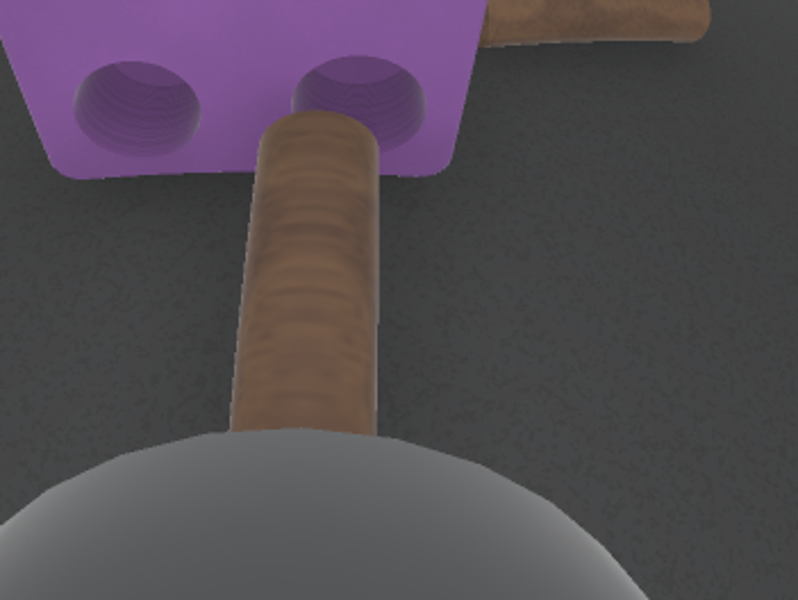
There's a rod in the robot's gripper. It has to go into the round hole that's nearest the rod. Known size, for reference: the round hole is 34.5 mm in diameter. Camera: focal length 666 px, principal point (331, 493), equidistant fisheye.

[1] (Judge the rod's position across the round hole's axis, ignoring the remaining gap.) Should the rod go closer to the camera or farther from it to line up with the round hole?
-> Closer
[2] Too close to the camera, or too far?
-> Too far.
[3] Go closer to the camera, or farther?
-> Closer.
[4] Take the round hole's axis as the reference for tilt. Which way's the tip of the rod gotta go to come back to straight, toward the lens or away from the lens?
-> Away
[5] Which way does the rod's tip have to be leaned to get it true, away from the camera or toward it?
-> Away
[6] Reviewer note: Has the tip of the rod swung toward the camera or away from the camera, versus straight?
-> The tip has swung 6° toward the camera.
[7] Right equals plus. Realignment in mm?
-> 10 mm
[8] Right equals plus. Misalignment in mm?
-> -10 mm
